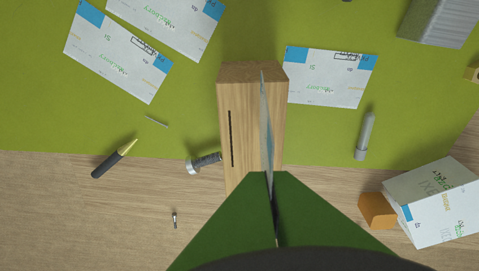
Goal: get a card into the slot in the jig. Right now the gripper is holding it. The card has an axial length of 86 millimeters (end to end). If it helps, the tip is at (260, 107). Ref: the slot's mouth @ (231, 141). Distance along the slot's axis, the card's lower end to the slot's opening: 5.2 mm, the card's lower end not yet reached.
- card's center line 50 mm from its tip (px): (264, 147)
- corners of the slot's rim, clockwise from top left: (227, 110), (230, 110), (233, 166), (231, 166)
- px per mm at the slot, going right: 1.2
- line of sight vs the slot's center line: 33 deg
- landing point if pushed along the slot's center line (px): (259, 104)
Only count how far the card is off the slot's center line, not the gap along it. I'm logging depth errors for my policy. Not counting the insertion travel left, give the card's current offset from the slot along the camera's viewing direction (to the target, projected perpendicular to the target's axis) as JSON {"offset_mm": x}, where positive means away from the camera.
{"offset_mm": -31.3}
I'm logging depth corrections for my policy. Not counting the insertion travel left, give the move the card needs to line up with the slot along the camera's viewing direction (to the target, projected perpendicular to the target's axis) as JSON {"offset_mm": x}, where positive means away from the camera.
{"offset_mm": 31.3}
